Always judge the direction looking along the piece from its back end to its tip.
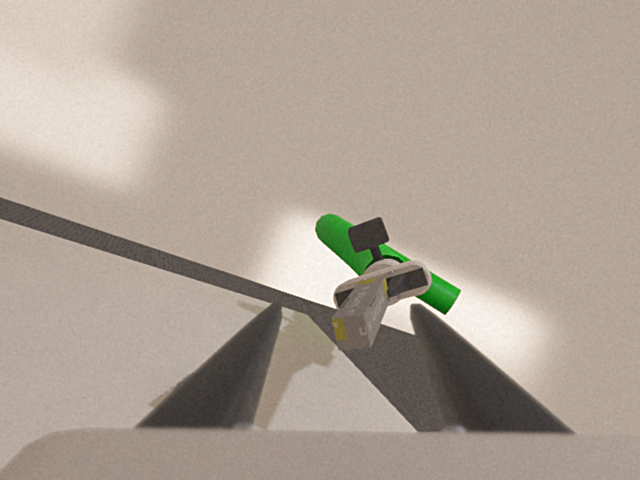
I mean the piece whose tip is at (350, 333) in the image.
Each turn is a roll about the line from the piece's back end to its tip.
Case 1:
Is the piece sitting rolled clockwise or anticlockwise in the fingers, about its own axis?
anticlockwise
